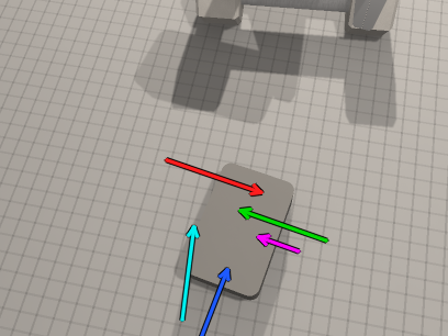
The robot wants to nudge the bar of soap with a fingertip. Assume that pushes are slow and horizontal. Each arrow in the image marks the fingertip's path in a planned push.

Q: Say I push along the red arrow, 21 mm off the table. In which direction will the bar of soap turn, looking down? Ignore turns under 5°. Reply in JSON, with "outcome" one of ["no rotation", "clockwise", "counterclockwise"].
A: {"outcome": "clockwise"}
